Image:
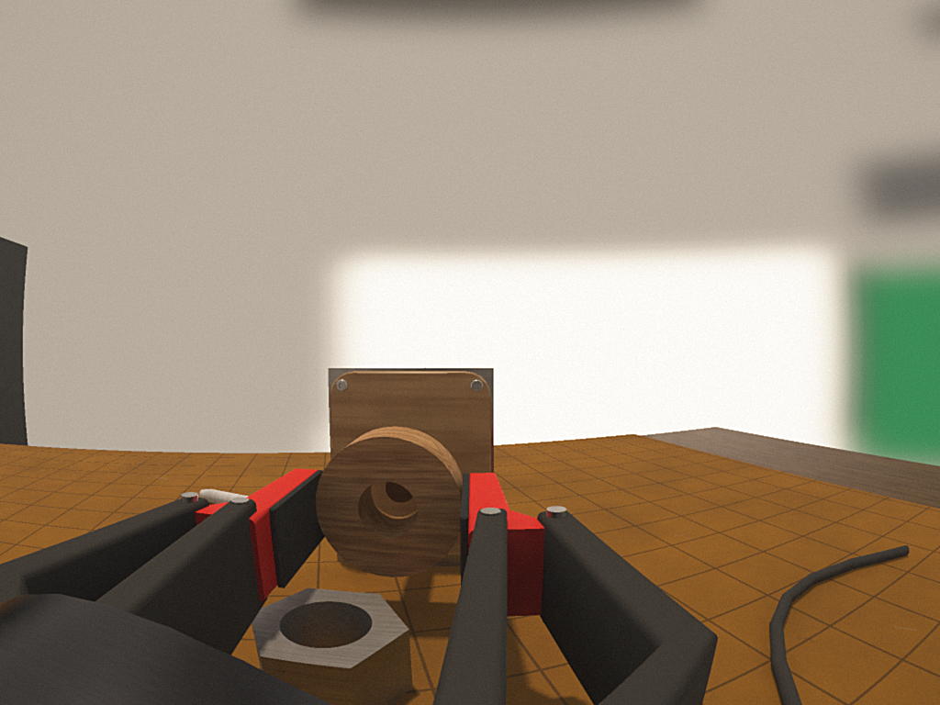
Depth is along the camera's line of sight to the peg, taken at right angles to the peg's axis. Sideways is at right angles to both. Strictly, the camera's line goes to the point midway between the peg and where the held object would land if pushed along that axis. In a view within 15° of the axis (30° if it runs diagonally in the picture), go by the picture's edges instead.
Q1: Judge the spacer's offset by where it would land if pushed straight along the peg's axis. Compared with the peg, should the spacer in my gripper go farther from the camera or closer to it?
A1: It should go closer to the camera.
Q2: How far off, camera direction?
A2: 1.0 mm too far from the camera.
